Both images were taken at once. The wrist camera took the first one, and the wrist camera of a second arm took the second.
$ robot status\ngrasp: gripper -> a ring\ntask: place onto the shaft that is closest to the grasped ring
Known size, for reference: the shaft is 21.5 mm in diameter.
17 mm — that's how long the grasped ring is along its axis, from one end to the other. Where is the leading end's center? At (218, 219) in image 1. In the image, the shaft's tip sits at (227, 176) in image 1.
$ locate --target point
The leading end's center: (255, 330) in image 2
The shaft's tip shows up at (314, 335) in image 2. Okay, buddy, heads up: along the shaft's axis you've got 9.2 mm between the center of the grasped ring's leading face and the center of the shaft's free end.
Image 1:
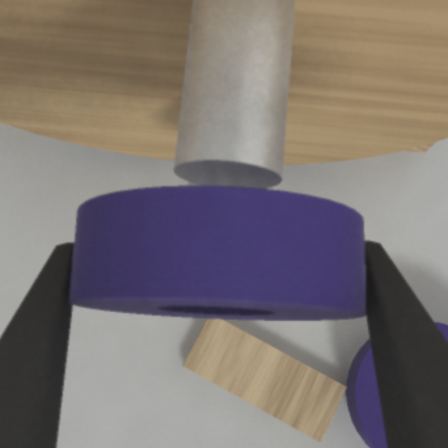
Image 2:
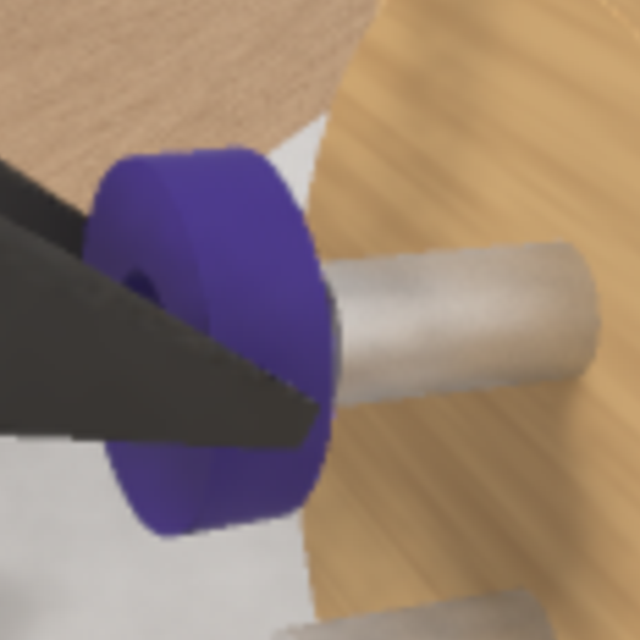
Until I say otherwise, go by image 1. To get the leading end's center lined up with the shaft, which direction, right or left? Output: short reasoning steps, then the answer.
Leading end at (218, 219), shaft at (227, 176)
Gap along the axis ≈ 9.2 mm
Pushed straight on, it lands at (223, 174)
Its miss has a component of 4.5 px left
Scale that way ≈ 5.08 px/mm
Offset = 4.5 / 5.08 = 0.9 mm
So: Right
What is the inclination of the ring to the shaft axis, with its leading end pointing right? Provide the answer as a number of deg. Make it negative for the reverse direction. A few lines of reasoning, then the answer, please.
Leading end at (218, 219)
10 mm back along its center line: (217, 271)
If it were straight, that would be at (213, 271)
The difference has a component of 3.2 px right
At about 5.29 px/mm, that's 3.2 / 5.29 = 0.6 mm
Its tail end leans asin(0.6 / 10) = 3° that way, so its leading end points left
So: -3
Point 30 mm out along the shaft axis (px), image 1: (213, 330)
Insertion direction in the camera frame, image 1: [0.11, -0.96, 0.25]
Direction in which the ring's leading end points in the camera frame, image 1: [0.04, -0.97, 0.25]
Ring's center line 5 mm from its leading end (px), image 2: (223, 335)
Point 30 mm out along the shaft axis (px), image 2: (118, 355)
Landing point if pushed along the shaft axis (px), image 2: (313, 325)
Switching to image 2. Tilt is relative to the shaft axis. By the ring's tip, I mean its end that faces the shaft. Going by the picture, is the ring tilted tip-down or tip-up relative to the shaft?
tip-up
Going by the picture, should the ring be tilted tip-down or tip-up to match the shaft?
tip-down
